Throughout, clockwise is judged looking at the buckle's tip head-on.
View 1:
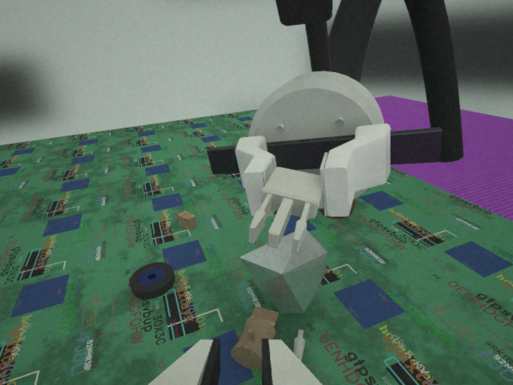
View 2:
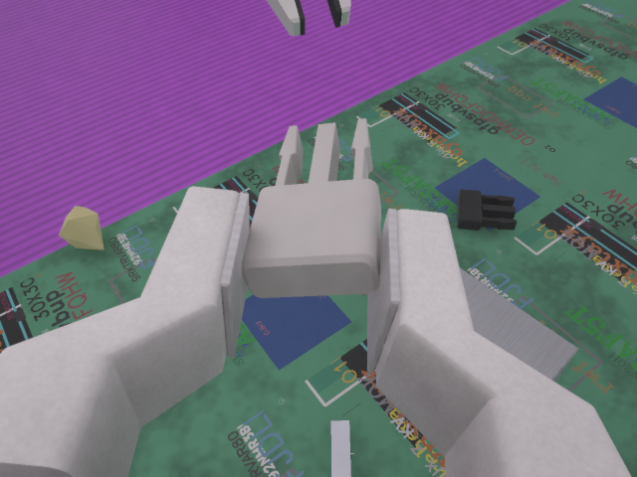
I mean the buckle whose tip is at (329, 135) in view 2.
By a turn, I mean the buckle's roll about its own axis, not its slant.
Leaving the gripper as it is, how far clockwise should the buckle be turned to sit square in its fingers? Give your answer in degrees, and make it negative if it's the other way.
-16
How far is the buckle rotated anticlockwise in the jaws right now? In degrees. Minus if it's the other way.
-16
